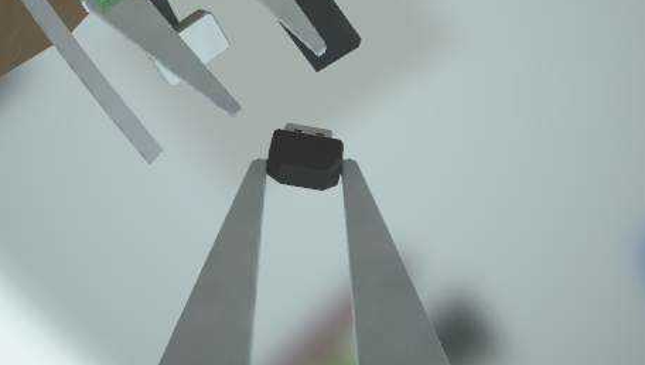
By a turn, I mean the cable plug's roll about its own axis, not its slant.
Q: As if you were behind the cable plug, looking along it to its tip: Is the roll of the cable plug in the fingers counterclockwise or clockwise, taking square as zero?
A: Clockwise

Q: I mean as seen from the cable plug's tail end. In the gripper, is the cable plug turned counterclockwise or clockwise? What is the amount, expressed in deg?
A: Clockwise, 9.0 degrees

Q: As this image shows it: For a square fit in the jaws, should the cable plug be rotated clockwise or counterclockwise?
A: Counterclockwise
